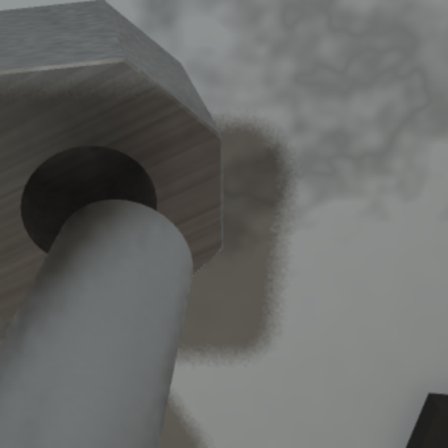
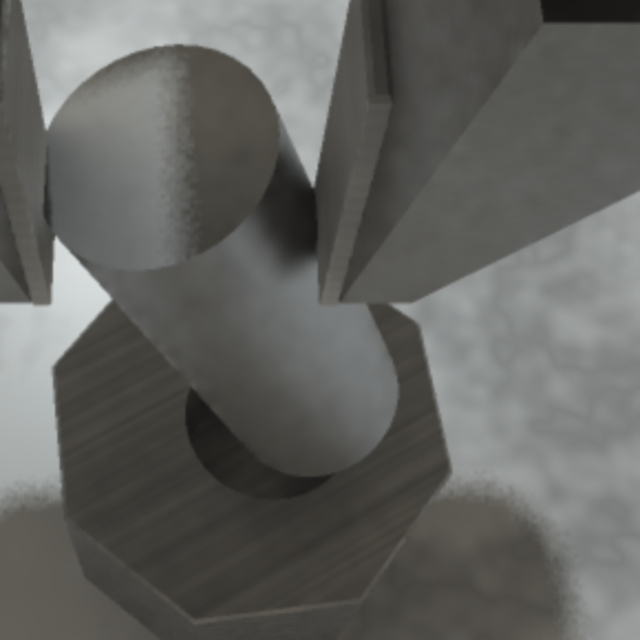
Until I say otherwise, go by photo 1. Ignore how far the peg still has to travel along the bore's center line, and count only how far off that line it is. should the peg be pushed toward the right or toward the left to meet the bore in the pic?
toward the left
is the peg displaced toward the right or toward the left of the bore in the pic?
toward the right
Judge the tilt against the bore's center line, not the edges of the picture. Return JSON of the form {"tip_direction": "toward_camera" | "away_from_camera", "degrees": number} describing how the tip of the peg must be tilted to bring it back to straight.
{"tip_direction": "toward_camera", "degrees": 4}
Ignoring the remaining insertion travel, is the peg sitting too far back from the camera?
Yes.
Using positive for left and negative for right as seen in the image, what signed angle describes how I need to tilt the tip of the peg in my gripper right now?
17°
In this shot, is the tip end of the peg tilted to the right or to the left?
It's tilted to the right.
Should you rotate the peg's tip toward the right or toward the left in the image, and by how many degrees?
Toward the left, 17°
